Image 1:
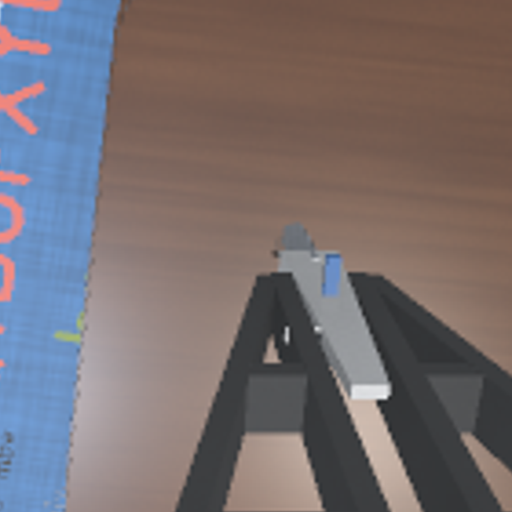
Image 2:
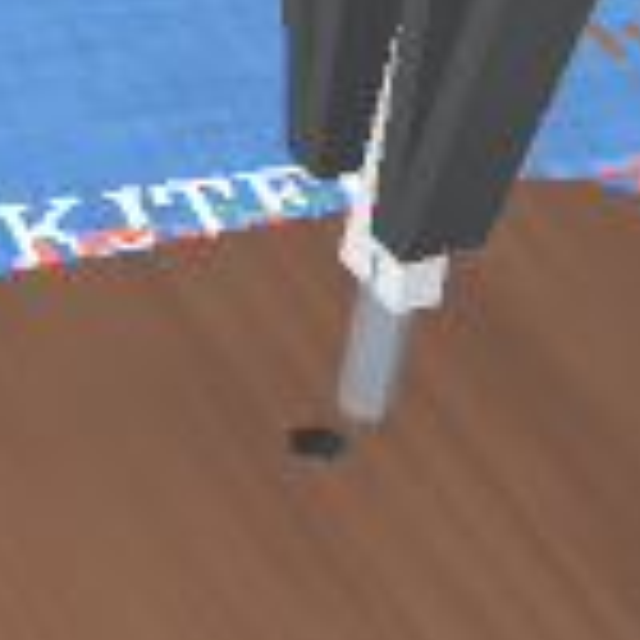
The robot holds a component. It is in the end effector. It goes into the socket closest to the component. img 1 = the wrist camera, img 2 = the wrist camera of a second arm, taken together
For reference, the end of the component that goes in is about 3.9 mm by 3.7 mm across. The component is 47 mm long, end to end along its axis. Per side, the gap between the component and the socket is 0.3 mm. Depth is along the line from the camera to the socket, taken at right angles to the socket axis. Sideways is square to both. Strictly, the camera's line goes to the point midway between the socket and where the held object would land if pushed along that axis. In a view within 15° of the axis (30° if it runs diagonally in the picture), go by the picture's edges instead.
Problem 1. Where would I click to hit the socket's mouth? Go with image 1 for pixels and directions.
(287, 247)
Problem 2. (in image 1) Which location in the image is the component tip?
(294, 234)
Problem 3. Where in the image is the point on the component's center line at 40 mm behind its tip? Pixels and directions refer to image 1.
(355, 361)
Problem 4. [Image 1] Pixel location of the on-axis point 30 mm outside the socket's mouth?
(325, 343)
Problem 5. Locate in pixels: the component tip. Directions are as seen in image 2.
(362, 406)
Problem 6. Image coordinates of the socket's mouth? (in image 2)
(317, 442)
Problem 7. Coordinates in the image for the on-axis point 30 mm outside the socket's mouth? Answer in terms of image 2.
(377, 75)
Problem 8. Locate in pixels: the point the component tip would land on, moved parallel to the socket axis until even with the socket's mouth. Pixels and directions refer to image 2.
(358, 434)
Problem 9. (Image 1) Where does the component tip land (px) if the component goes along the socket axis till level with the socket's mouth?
(291, 227)
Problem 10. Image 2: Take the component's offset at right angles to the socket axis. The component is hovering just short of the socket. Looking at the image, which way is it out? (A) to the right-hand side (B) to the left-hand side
A
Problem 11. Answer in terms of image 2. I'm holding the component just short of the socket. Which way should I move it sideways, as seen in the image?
Left.
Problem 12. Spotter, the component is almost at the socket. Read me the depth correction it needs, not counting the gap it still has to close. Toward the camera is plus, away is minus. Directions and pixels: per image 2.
+1.6 mm
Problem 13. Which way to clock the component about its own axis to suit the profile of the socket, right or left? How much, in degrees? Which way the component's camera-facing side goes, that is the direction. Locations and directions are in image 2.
Can't tell exactly from this view: probably between 27° left and 8° right. A closer look or another angle would help.
